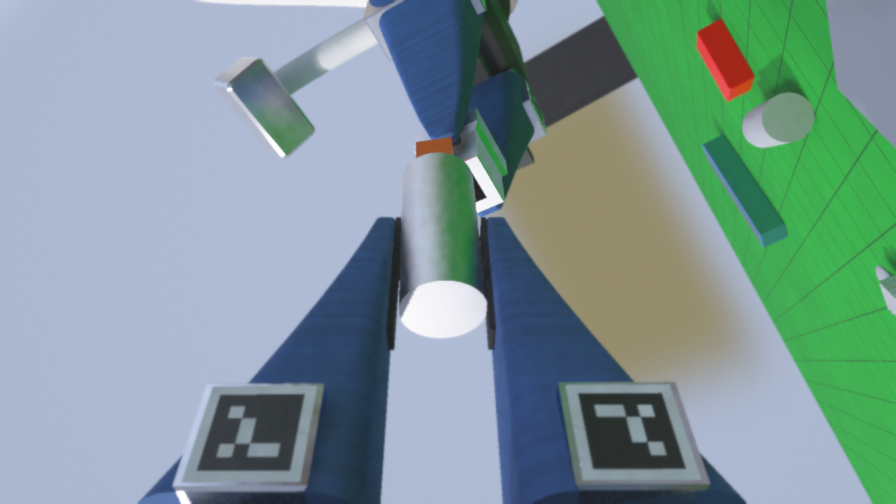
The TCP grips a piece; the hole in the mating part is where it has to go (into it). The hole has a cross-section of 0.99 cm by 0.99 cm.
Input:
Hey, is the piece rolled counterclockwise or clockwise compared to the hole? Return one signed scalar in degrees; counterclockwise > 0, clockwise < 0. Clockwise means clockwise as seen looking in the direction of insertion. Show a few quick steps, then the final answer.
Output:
Across its tip, its midline runs from (419, 155) to (452, 151)
Matched to the hole, that would run from (421, 160) to (450, 146)
So it's rolled about 20° clockwise
So: -20

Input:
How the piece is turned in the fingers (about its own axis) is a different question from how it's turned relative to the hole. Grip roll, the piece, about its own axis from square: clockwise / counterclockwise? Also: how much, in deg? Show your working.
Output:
Across its tip, its midline runs from (419, 155) to (452, 151)
Square in the fingers, that would run from (419, 153) to (452, 153)
So it's rolled about 8° counterclockwise
So: 8° counterclockwise

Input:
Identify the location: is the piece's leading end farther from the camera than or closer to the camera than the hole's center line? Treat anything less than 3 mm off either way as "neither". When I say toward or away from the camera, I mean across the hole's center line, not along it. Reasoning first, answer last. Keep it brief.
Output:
Tip at (436, 153), hole at (462, 191)
Gap along the axis ≈ 1.6 mm
Pushed straight in, it lands at (436, 150)
Its miss has a component of 42.2 px closer to the camera
Scale that way ≈ 3.05 px/mm
Offset = 42.2 / 3.05 = 13.8 mm
So: Closer

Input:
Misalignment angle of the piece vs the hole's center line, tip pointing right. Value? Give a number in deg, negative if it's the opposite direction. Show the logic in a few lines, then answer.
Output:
Tip at (436, 153)
50 mm back along its center line: (442, 288)
If it were straight, that would be at (436, 283)
The difference has a component of 5.3 px right
At about 4.8 px/mm, that's 5.3 / 4.8 = 1.1 mm
Its tail end leans asin(1.1 / 50) = 1° that way, so its tip points left
So: -1

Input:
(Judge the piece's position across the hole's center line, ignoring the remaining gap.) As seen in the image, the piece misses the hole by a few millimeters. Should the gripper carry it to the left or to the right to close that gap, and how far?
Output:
To the right, 6.9 mm

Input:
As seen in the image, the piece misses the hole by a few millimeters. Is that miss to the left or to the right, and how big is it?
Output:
To the left, 6.9 mm

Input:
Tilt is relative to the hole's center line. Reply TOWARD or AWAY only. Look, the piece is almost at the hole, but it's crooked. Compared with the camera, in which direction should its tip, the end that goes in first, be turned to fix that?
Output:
AWAY

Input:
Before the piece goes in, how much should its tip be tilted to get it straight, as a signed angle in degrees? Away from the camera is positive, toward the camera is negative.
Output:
+2°

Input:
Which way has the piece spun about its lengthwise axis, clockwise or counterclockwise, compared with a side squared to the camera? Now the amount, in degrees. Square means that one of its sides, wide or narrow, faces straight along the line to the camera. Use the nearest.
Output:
6° counterclockwise
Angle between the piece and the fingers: 3°
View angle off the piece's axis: 34°
